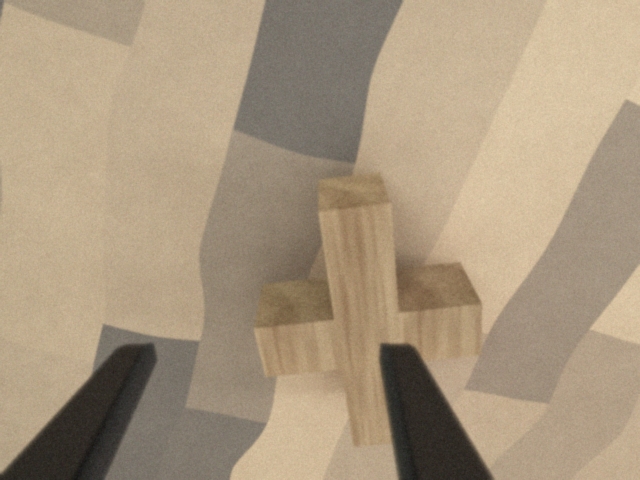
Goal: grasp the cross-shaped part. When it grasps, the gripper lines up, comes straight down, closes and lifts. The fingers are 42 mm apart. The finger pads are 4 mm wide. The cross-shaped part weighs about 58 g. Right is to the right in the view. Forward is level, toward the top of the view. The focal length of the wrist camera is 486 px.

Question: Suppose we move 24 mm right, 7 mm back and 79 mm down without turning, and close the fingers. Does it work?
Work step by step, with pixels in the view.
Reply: Open fingertips: (300, 213) and (423, 213)
Their height above the table: 11 mm
Way in: clear.
The fingers overlap it by 18 mm from their tips.
Width at the pads: 21 mm
Once gripped, the pads press on it about 5° from head-on.
Weight: about 58 g
Center of mass: (365, 317), 41 mm horizontally from the middle of where it's gripped
The pads can hold that.
Answer: Yes.

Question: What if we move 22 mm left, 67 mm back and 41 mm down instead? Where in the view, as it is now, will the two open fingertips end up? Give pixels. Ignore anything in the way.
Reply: (158, 430) and (287, 430)

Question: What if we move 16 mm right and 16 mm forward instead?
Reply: (233, 276) and (476, 276)

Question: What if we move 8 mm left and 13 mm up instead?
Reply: (85, 404) and (341, 404)
